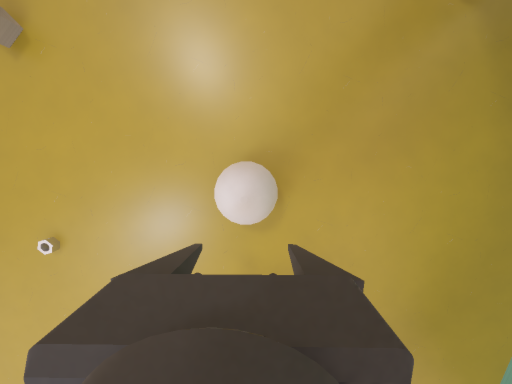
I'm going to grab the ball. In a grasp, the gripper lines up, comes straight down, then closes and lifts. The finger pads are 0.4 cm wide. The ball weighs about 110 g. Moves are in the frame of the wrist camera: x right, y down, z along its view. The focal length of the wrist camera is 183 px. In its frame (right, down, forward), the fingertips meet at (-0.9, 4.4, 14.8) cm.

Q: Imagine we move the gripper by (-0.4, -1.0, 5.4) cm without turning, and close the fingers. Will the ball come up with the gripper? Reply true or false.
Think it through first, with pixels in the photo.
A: Open fingertips: (213, 222) and (275, 222)
Their height above the table: 4.5 cm
Way in: clear.
The fingers overlap it by 0.9 cm from their tips.
They meet a corner or a slope.
That's too steep for friction to hold.
Answer: false

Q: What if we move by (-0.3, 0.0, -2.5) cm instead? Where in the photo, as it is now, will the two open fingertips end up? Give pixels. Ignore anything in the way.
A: (187, 256) and (290, 257)
